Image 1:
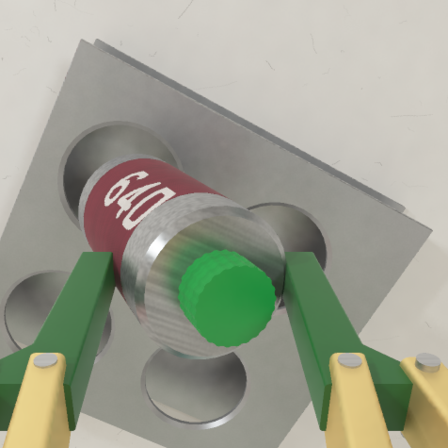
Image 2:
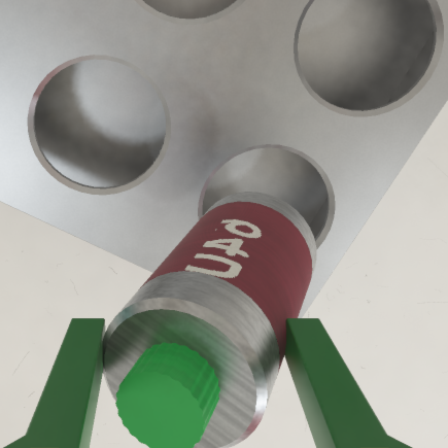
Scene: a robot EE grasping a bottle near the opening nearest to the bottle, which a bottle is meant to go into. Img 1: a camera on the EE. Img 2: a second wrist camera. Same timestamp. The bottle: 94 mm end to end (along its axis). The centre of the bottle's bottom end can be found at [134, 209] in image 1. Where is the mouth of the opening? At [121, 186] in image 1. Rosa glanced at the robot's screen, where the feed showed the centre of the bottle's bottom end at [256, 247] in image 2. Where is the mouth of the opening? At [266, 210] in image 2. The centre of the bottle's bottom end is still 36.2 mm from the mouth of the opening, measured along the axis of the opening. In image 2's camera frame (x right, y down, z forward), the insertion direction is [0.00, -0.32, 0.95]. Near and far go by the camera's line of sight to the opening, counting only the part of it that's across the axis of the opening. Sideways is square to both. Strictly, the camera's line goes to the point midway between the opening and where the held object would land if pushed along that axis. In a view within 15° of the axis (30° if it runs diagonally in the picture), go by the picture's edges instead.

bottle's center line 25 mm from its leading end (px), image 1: [153, 227]
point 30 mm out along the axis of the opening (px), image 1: [112, 205]
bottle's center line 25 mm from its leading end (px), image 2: [238, 277]
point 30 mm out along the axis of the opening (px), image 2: [278, 240]
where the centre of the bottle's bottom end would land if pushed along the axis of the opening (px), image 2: [244, 210]
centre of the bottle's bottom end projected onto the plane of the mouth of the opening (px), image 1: [142, 187]
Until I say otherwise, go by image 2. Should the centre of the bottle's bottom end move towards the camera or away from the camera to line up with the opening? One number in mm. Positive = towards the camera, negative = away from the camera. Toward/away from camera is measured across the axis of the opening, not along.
-3
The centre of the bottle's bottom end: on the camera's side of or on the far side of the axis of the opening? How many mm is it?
3 mm to the camera's side
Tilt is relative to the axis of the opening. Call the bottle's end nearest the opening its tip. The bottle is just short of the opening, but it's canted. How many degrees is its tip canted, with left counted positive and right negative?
-19.8°
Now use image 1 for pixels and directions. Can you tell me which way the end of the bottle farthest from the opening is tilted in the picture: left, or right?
Right
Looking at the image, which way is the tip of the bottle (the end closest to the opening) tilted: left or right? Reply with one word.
left
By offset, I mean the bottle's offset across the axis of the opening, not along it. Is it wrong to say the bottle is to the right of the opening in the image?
No
